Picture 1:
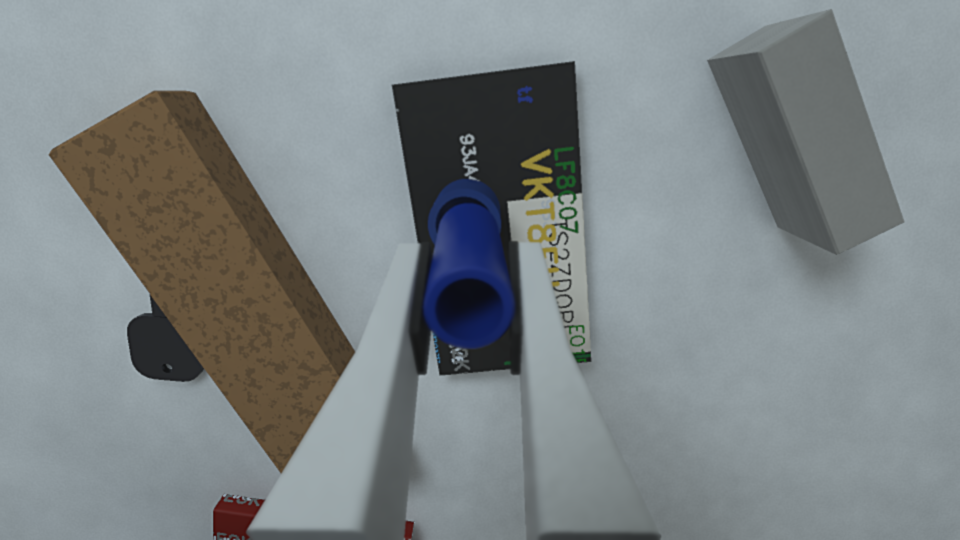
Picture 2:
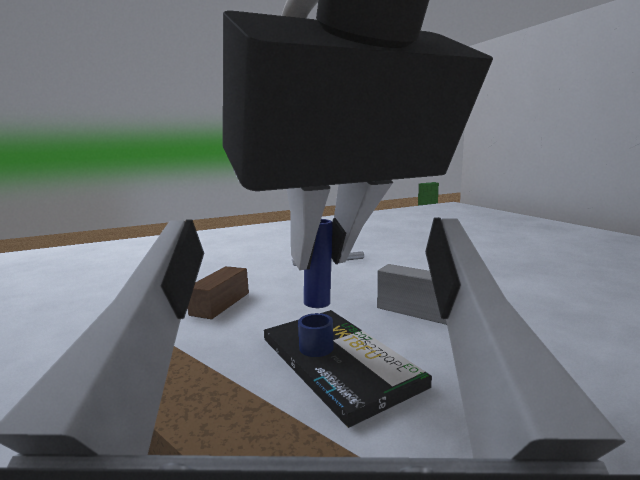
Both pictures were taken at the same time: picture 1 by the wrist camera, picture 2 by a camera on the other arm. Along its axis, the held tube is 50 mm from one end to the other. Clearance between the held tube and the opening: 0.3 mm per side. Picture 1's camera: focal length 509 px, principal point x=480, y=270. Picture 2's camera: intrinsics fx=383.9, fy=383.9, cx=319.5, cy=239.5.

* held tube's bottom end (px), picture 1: x=468, y=232
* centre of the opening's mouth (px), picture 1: x=464, y=225
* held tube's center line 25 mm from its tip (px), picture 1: x=468, y=263
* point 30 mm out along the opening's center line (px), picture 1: x=457, y=256
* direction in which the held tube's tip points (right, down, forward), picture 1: [-0.02, -0.34, 0.94]
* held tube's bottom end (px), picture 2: x=316, y=302
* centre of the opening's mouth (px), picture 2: x=315, y=320
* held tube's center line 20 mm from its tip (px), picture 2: x=317, y=271
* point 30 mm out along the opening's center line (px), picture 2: x=313, y=274
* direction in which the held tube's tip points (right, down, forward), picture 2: [-0.02, 0.97, 0.25]
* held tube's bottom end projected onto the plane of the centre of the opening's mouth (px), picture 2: x=317, y=319
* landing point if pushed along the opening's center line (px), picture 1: x=470, y=222
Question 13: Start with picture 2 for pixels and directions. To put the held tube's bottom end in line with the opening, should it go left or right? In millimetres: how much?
1.3 mm left
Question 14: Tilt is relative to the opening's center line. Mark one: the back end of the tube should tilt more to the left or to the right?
left
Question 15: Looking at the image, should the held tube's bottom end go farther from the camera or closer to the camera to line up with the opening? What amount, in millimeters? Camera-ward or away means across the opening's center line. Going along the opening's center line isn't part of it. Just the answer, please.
1.3 mm closer
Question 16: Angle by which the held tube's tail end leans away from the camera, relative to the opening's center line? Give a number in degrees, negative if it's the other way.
0
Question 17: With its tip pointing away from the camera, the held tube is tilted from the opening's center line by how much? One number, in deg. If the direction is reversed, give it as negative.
0
